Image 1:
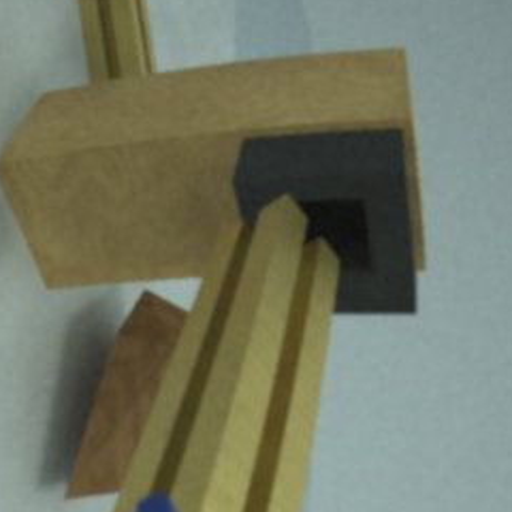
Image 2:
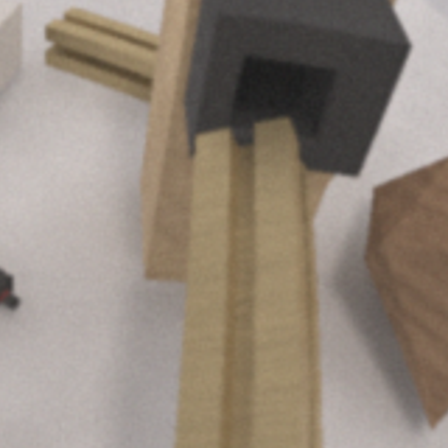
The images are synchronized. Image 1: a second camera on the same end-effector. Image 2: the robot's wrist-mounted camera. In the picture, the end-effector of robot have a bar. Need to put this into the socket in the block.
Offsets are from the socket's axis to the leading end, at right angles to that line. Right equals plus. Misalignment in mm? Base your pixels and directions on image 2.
-8.4 mm

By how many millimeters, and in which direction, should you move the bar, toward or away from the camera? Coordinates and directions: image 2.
6.9 mm toward the camera

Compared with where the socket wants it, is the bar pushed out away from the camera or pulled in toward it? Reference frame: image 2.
Pushed out

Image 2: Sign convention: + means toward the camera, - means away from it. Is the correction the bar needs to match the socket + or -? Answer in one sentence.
The correction is +.

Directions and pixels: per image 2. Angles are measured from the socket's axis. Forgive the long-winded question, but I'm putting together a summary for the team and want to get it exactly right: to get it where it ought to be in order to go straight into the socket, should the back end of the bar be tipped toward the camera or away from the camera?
Away

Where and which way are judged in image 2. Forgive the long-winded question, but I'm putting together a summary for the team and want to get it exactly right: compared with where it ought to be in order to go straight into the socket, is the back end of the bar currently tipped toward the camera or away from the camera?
Toward

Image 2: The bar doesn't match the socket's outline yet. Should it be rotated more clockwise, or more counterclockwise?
It should be rotated more clockwise.

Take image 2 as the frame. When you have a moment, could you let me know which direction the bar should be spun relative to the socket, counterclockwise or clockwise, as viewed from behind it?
Clockwise

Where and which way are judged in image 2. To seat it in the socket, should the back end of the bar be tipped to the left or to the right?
right

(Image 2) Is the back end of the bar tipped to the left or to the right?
left

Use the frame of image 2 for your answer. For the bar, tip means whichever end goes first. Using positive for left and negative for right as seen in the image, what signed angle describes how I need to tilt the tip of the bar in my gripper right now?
6°
